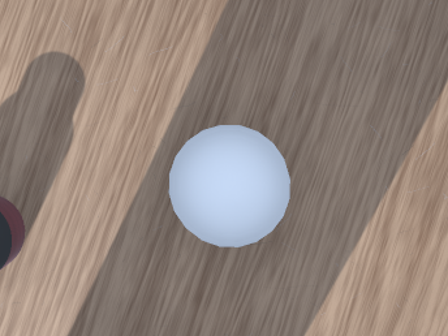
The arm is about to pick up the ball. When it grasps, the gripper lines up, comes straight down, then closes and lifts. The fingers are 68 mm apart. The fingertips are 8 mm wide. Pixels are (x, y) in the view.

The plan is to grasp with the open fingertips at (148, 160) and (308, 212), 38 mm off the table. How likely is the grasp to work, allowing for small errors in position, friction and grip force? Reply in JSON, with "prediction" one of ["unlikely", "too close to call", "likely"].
{"prediction": "too close to call"}
